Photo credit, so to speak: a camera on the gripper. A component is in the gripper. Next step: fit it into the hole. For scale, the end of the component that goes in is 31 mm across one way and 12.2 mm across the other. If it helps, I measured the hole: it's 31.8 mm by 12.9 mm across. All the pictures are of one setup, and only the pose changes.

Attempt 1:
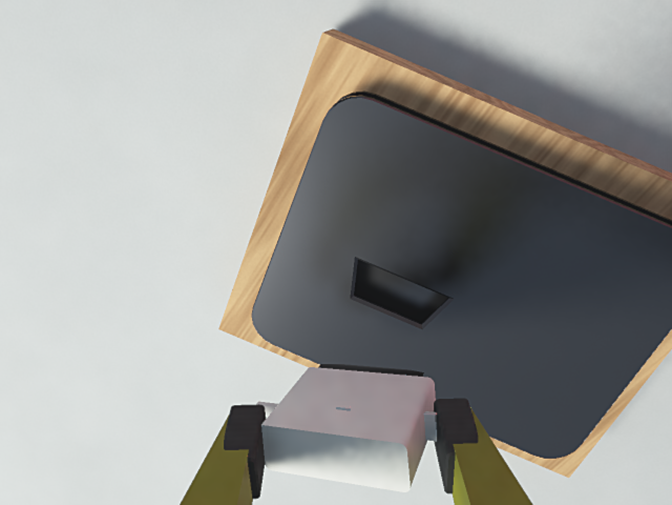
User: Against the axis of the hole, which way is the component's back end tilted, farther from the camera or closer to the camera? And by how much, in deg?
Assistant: Closer, 3°

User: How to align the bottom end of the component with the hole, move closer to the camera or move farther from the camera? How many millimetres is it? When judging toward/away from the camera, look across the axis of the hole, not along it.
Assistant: Closer, 14.6 mm

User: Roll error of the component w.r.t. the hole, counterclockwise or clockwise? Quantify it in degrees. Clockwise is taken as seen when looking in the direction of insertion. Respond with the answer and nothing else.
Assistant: Counterclockwise, 29°

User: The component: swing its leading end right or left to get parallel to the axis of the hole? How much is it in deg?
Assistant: Left, 12°

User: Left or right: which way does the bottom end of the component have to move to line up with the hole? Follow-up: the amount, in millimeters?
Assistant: Right, 1.6 mm
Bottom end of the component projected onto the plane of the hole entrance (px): x=384, y=333

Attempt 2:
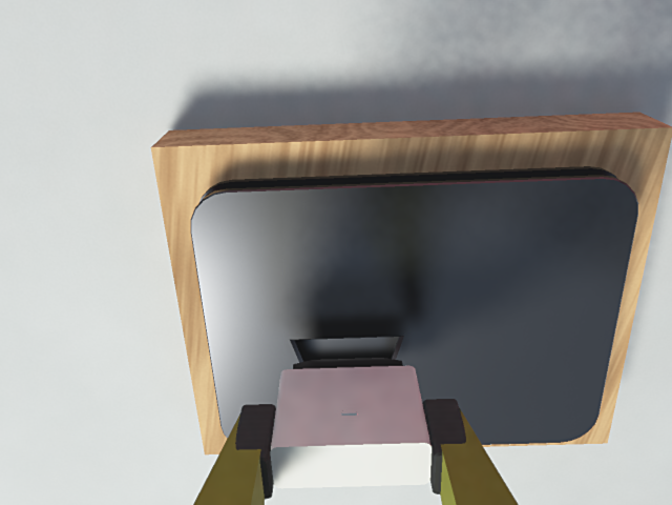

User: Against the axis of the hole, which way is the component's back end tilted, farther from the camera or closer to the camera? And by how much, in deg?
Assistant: 0°

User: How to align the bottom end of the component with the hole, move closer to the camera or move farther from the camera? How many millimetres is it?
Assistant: 0.0 mm

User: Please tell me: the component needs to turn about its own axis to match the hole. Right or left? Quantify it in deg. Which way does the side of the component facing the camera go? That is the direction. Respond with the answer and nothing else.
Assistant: 0°

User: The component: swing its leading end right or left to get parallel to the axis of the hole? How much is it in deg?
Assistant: 0°

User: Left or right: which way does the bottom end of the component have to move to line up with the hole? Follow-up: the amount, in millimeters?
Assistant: 0.0 mm
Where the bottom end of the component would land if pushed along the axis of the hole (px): x=347, y=358

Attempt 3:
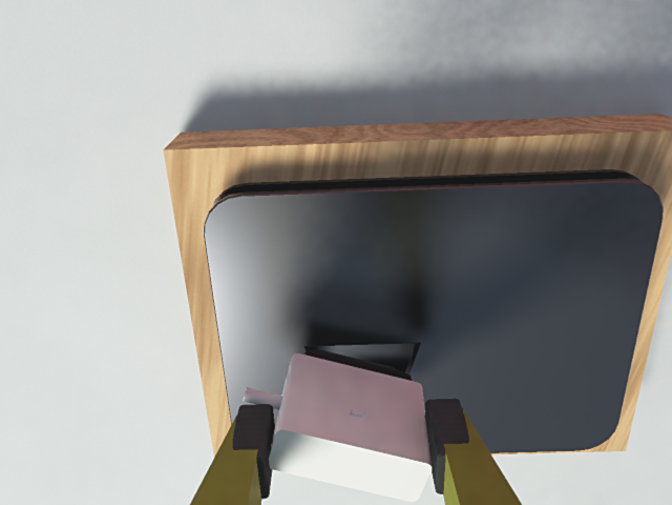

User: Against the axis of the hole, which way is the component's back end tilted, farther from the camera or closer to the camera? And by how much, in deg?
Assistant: Farther, 1°

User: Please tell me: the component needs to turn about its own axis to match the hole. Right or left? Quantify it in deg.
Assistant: Left, 16°

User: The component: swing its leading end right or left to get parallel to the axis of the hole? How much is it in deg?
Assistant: Left, 4°

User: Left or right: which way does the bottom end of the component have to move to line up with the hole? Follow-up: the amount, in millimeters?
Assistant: Right, 2.8 mm
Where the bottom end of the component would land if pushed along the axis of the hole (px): x=353, y=365

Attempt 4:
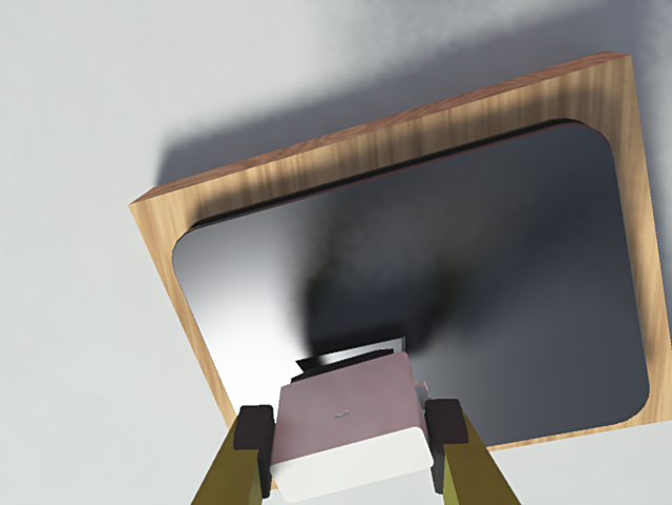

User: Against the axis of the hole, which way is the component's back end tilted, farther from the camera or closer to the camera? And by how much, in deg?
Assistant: Farther, 3°

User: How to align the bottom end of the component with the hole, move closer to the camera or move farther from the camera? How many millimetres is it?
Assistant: Farther, 0.7 mm

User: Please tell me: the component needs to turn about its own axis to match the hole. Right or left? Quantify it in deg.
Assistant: Right, 2°

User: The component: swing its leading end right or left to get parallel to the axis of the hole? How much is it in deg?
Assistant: Right, 6°

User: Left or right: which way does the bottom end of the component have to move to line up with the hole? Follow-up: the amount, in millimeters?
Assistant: Right, 2.4 mm
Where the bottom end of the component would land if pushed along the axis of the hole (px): x=348, y=366
